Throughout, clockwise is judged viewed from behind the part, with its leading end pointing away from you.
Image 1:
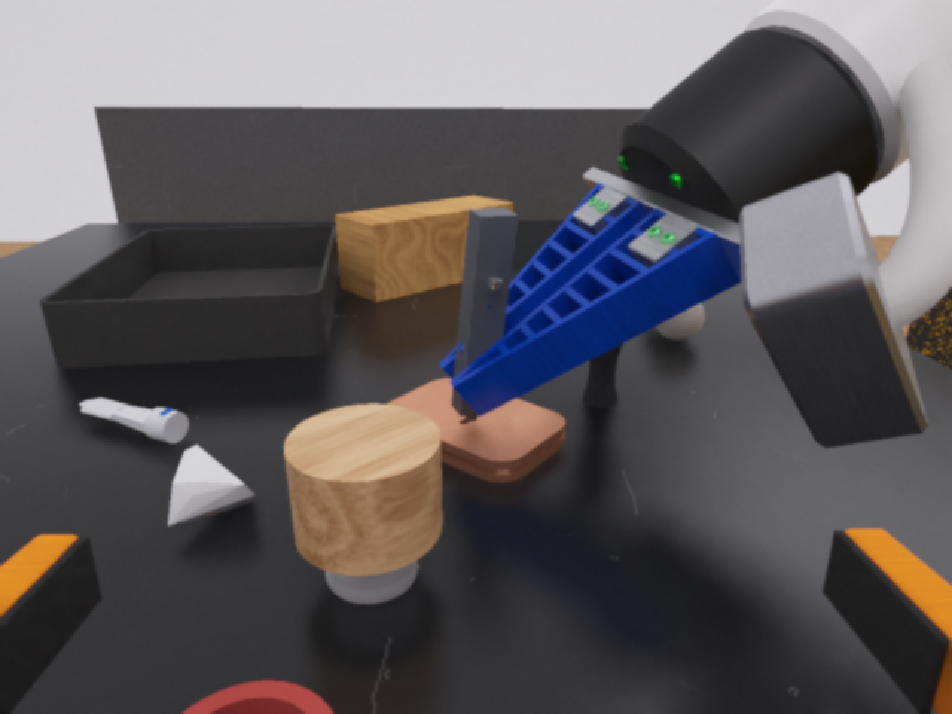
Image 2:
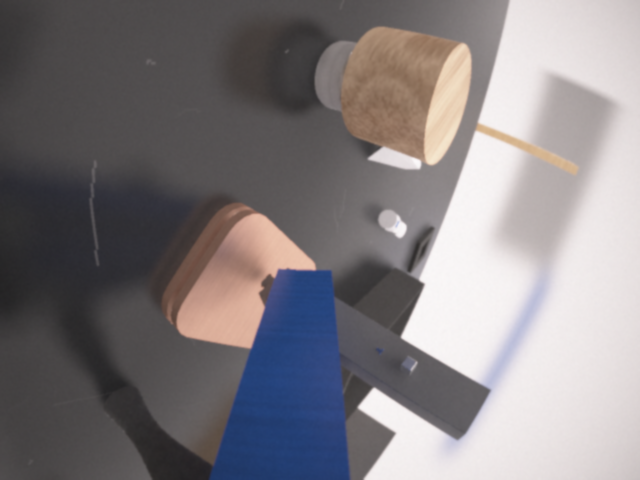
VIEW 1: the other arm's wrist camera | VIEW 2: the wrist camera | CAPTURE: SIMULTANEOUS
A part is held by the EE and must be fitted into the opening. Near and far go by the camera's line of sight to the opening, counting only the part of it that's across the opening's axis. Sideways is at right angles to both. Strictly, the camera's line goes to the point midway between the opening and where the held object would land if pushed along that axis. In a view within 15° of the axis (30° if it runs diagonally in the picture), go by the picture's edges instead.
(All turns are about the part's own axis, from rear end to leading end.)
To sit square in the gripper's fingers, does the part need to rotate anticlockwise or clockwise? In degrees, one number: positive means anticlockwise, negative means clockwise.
-10

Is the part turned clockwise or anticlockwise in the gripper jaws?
Anticlockwise

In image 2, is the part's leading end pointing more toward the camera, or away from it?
Away
